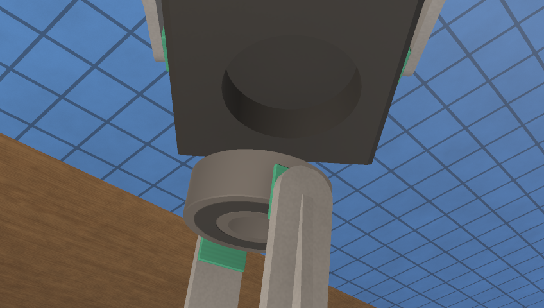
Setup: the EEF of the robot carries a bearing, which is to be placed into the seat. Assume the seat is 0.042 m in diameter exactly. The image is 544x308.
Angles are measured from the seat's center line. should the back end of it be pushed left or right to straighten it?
right
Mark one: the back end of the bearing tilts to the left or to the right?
left
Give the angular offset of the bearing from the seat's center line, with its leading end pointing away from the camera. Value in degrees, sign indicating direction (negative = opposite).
-10
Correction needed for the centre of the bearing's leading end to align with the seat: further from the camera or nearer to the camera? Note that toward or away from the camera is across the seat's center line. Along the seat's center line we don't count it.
Nearer
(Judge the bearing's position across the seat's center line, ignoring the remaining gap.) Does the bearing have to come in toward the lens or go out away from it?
in
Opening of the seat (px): (291, 91)
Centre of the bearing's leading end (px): (261, 185)
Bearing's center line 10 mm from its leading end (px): (257, 217)
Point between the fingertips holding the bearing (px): (260, 199)
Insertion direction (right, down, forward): [0.02, -0.76, 0.65]
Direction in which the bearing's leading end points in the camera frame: [0.11, -0.86, 0.49]
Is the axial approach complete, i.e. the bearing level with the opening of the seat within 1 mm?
No
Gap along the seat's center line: 24.7 mm
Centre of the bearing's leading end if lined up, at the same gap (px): (292, 154)
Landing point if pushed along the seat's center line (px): (263, 123)
